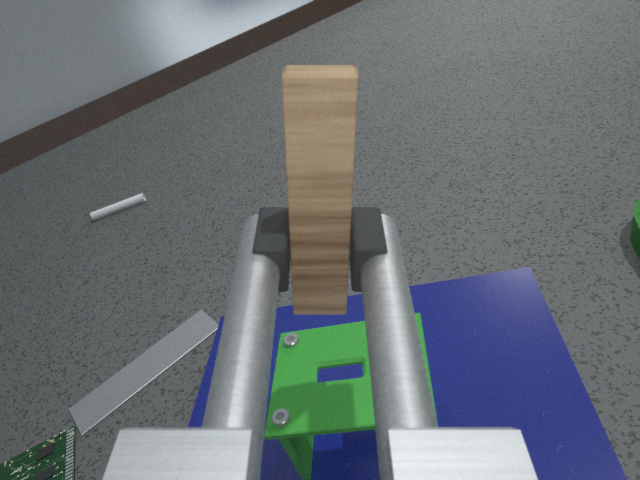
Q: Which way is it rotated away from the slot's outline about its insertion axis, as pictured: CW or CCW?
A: CCW

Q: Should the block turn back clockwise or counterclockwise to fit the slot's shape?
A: clockwise

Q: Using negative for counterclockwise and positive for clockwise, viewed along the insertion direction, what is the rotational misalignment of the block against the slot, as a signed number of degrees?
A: -2.9°

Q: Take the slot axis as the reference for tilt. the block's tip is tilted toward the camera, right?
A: no

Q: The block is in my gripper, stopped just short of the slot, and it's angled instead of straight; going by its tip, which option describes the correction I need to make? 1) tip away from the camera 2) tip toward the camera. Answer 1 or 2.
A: 2

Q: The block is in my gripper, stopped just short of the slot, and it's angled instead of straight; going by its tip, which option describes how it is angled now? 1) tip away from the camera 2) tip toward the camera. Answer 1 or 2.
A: 1

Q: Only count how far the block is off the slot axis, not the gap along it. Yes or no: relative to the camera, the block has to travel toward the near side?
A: No

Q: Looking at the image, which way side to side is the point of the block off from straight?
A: Left

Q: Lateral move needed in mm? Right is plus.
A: -1.5 mm
